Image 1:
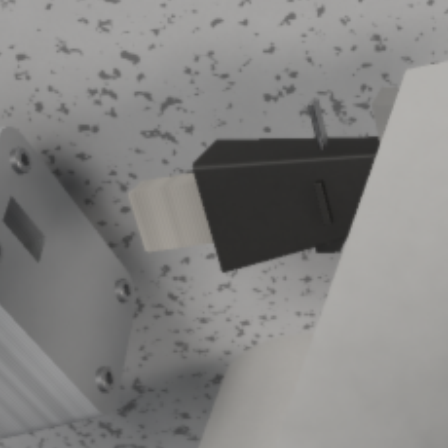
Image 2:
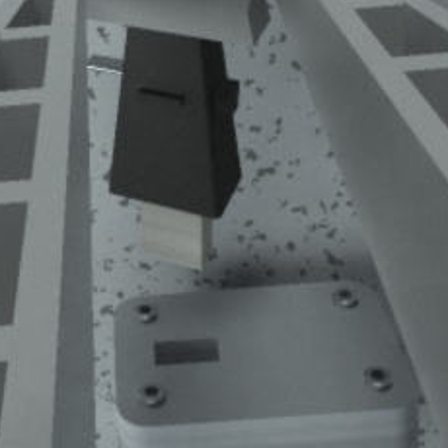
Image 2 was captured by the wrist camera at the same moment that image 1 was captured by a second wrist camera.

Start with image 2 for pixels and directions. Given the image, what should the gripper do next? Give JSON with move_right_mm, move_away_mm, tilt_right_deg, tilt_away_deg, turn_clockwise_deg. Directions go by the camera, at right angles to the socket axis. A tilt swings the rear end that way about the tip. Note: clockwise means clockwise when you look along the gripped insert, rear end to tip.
{"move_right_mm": 0.2, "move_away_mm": 4.3, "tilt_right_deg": -3, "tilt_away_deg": 5, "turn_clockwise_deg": -25}
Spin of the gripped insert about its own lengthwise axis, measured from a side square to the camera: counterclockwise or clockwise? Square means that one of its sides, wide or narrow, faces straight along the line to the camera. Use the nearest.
clockwise
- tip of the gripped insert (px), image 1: [142, 216]
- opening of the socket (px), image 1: [25, 229]
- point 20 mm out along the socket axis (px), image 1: [143, 199]
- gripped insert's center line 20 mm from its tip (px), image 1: [269, 198]
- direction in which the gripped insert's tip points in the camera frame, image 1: [-0.98, 0.15, 0.17]
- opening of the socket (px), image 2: [186, 351]
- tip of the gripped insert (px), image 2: [176, 253]
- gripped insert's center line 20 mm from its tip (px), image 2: [175, 137]
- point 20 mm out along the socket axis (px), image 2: [177, 240]
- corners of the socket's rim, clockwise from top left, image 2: [153, 342], [216, 337], [220, 361], [155, 365]
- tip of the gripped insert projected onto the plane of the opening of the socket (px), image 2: [186, 370]
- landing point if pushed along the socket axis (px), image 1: [17, 248]
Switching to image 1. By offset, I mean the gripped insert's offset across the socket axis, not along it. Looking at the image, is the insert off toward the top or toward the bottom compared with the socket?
It's off toward the bottom of the image.
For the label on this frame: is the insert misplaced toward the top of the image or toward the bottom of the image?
Bottom
